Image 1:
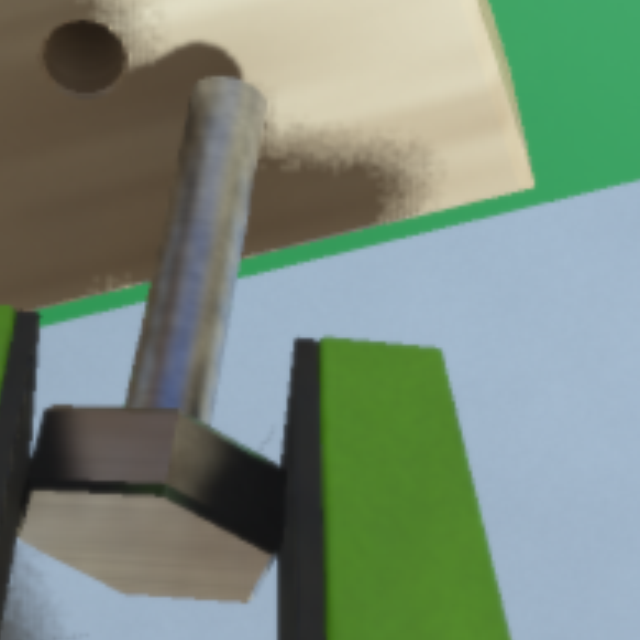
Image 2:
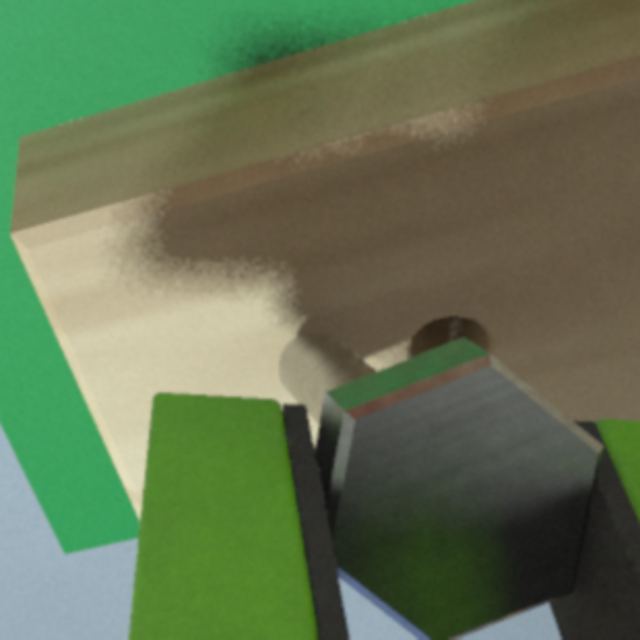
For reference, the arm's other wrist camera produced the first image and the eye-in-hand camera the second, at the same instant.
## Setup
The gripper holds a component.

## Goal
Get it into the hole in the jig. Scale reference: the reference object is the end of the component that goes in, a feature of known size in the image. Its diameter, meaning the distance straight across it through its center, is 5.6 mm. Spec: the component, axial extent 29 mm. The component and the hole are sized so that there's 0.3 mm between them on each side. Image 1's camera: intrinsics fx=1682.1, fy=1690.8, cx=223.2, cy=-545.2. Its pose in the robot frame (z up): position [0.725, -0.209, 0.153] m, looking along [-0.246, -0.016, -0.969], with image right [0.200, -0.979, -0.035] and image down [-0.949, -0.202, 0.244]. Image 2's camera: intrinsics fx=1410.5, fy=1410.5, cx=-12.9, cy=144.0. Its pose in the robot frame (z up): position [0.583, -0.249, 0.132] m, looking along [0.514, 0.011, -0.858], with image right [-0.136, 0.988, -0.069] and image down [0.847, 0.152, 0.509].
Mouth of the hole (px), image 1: [83, 59]
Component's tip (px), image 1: [229, 99]
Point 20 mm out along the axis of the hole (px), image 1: [47, 247]
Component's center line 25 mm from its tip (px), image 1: [157, 468]
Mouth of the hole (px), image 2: [450, 349]
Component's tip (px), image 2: [314, 366]
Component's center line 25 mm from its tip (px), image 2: [434, 479]
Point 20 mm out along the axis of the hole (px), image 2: [514, 540]
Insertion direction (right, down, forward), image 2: [0.07, -0.51, 0.86]
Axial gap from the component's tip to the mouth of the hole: 3.1 mm
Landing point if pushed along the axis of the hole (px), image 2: [309, 341]
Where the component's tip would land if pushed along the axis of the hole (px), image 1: [230, 73]
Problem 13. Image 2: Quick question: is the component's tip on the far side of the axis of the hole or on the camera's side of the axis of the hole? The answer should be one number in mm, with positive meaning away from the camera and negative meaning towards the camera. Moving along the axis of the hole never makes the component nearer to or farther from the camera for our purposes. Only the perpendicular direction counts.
-3.9
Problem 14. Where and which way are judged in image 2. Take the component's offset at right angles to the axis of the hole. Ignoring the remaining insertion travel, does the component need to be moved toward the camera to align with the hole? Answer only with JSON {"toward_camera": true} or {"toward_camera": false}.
{"toward_camera": false}
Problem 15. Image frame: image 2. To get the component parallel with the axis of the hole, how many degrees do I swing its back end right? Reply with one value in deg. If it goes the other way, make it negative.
-14
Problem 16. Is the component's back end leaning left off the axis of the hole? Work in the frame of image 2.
No
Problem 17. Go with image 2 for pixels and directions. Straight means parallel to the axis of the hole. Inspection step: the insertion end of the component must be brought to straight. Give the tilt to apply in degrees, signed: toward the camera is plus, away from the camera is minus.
21°
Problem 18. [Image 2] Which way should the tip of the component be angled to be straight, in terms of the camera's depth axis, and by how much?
Toward the camera, 21°
